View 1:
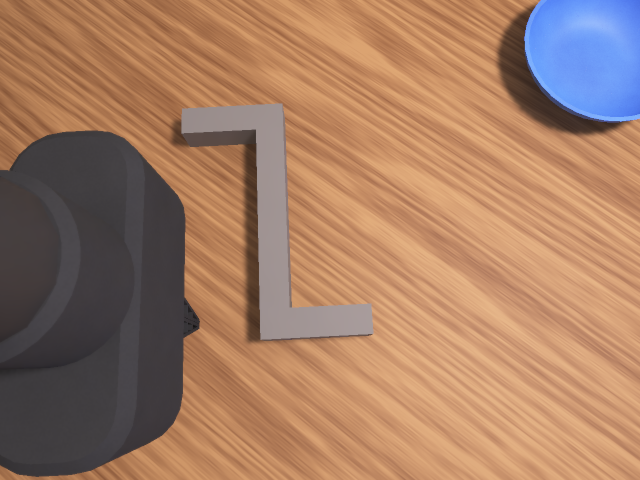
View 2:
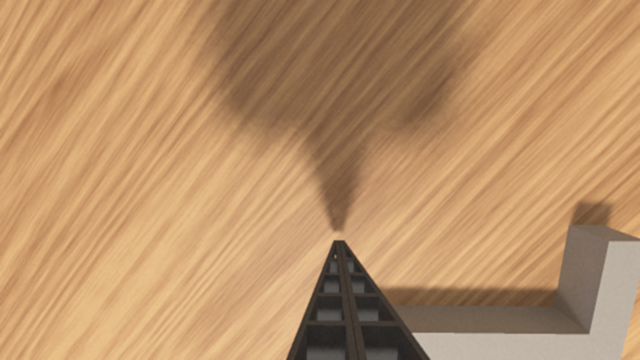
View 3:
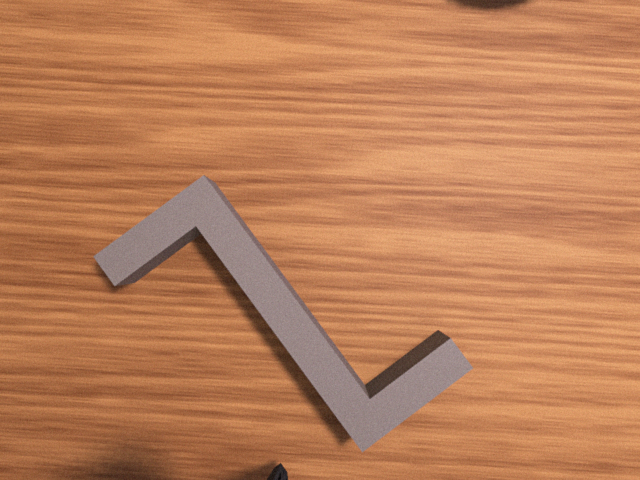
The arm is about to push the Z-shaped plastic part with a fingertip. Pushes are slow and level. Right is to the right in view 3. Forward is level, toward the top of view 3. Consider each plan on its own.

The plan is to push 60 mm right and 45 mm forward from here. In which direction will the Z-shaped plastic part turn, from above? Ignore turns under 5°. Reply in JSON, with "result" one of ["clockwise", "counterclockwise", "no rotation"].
{"result": "counterclockwise"}

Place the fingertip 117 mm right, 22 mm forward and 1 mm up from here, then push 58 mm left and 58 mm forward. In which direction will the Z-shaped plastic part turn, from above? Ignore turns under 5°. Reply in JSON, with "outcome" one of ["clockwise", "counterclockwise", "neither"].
{"outcome": "counterclockwise"}

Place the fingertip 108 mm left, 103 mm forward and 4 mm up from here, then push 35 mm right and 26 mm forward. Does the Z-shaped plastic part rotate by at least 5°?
Yes.

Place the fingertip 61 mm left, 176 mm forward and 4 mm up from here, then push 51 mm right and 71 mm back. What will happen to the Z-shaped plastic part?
It slides along with almost no turn.

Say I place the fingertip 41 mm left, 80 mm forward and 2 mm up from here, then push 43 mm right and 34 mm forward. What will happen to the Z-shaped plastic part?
It slides, and turns clockwise by about 15° (seen from above).

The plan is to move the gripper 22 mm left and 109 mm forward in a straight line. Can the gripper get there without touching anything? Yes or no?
No

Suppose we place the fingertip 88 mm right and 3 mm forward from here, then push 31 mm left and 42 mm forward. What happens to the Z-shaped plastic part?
It slides along with almost no turn.

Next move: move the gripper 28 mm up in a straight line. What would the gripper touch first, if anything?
Nothing

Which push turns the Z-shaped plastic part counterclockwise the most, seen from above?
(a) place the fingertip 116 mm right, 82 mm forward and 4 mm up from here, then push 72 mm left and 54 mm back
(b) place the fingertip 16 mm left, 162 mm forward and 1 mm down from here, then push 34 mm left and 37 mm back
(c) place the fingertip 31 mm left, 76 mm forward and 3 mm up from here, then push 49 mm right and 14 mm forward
(b)

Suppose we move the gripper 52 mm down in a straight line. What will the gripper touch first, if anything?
The table

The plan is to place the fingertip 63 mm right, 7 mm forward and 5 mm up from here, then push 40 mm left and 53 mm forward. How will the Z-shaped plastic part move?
It slides along with almost no turn.

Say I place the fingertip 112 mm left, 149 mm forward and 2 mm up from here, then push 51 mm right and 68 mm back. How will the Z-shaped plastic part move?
It slides, and turns counterclockwise by about 15° (seen from above).

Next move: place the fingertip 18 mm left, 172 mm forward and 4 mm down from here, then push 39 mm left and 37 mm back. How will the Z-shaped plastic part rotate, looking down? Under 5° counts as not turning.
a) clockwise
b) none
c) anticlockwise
c

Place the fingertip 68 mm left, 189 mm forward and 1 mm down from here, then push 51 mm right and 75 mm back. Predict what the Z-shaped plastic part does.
It slides along with almost no turn.

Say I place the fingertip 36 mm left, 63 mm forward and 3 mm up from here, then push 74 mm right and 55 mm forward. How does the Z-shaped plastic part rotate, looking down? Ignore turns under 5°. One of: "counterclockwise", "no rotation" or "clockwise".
clockwise

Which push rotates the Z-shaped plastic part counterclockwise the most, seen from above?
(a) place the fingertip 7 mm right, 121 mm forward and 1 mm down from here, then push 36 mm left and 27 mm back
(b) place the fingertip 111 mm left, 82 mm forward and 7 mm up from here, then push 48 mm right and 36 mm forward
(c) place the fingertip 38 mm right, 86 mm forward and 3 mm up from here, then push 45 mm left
(a)
